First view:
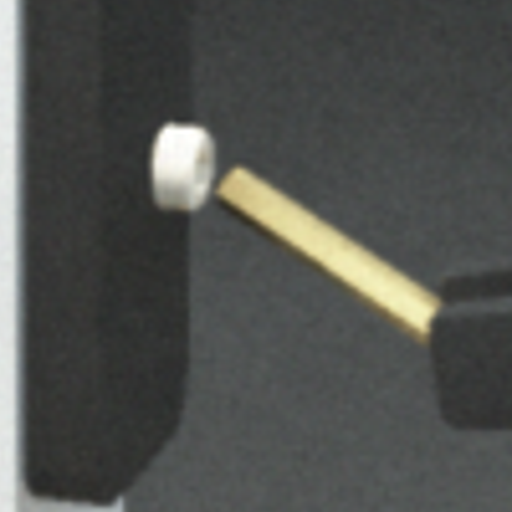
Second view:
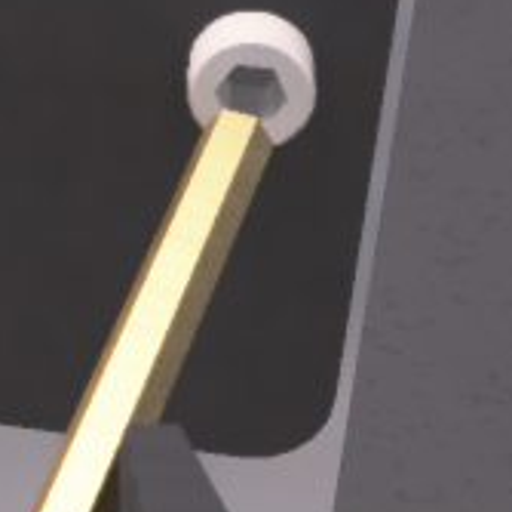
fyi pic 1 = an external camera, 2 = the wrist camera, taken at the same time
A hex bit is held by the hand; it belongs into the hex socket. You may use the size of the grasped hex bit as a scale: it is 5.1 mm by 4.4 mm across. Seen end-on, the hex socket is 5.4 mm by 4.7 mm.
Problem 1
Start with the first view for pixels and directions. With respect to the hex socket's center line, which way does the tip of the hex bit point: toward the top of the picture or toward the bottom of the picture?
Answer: up
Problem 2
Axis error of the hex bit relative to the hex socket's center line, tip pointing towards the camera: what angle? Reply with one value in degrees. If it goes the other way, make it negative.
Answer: -8.7
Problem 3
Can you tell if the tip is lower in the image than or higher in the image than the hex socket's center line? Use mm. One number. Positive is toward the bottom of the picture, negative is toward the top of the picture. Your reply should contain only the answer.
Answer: 1
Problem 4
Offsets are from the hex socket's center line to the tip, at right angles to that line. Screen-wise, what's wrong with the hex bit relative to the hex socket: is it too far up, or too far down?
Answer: It's too far down on the screen.
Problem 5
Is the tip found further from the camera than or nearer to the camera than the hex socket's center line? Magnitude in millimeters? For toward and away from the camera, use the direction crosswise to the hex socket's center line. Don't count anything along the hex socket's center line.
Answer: 0 mm
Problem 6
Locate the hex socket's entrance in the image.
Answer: (202, 170)
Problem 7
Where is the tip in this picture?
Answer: (227, 185)
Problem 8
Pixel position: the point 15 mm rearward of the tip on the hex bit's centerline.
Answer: (330, 254)
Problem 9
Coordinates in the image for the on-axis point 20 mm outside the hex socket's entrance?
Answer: (372, 188)
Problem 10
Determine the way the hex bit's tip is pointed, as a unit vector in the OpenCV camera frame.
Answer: [-0.78, -0.51, 0.36]
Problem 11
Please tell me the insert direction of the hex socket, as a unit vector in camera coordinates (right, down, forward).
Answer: [-0.96, -0.10, 0.25]
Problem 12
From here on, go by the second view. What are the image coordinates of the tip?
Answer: (241, 131)
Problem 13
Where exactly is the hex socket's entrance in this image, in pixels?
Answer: (251, 95)
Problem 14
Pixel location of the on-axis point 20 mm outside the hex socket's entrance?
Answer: (250, 241)
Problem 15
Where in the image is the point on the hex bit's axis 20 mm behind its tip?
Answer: (144, 353)
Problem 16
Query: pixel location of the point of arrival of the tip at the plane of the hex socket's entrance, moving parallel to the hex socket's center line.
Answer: (241, 110)
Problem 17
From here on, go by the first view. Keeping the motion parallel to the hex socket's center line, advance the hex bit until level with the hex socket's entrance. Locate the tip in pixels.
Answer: (200, 182)
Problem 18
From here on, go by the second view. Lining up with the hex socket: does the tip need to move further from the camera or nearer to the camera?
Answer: nearer
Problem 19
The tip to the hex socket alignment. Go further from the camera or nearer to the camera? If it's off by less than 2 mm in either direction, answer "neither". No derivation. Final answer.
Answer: neither
